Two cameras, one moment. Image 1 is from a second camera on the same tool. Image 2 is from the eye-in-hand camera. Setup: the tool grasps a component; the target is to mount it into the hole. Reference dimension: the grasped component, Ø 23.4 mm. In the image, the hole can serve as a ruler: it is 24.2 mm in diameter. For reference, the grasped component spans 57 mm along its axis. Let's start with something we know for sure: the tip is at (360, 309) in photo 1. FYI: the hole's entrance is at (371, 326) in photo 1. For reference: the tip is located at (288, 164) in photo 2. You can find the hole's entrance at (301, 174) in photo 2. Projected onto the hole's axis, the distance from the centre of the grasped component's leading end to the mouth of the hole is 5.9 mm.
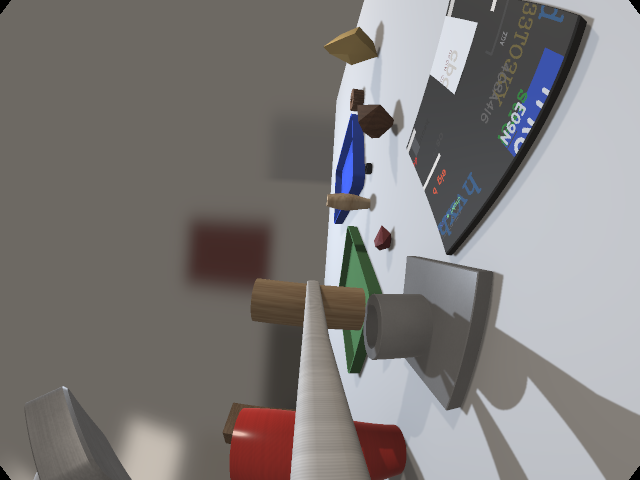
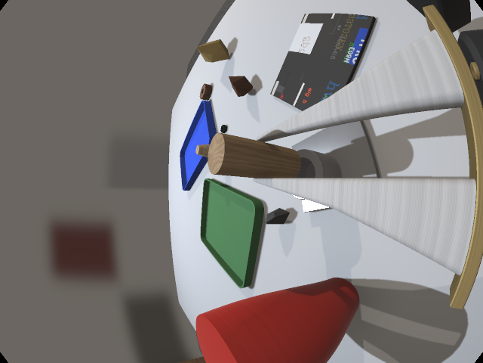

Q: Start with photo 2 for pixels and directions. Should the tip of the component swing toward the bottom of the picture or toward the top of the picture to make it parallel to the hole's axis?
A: Up
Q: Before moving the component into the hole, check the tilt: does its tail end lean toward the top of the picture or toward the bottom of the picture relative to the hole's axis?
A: Up
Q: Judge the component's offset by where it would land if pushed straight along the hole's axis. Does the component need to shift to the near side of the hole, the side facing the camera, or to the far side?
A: near
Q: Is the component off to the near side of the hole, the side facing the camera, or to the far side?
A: far
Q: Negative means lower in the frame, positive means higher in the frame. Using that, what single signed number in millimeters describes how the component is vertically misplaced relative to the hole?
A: +5.7 mm
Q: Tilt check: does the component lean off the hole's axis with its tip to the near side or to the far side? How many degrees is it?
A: 1 deg to the near side
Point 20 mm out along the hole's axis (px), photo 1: (334, 326)
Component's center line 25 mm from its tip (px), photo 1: (314, 306)
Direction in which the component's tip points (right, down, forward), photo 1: [0.99, 0.10, 0.05]
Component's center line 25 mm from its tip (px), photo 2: (261, 160)
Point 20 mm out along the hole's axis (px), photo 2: (282, 172)
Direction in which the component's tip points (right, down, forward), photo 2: [0.86, 0.06, 0.51]
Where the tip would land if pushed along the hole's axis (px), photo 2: (294, 165)
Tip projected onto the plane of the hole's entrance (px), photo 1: (370, 309)
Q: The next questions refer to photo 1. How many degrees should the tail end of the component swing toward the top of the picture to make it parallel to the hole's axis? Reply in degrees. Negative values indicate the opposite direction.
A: -2
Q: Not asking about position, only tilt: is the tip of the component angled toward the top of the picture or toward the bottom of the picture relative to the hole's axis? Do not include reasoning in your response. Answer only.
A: Down
